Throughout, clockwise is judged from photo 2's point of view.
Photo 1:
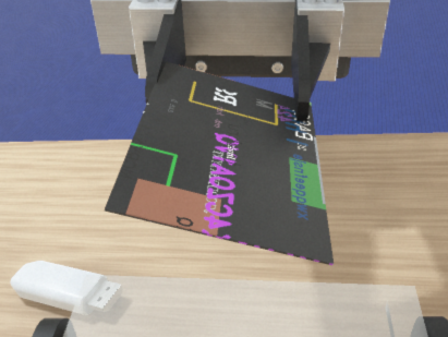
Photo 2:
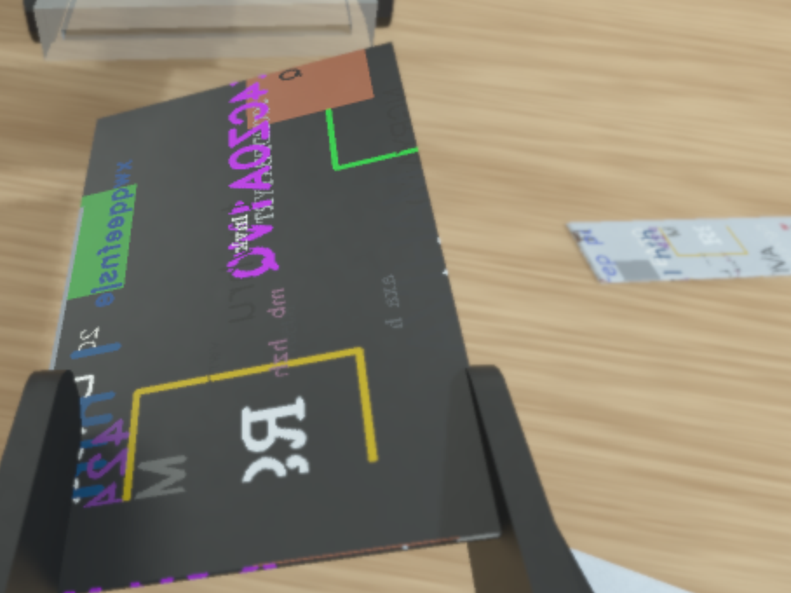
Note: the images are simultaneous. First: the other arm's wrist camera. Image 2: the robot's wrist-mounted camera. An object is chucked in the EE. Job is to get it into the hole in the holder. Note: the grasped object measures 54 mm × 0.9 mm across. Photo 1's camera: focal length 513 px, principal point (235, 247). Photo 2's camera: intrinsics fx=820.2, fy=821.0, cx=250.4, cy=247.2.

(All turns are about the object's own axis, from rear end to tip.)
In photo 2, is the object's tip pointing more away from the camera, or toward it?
Away

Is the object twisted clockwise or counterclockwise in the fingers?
Counterclockwise
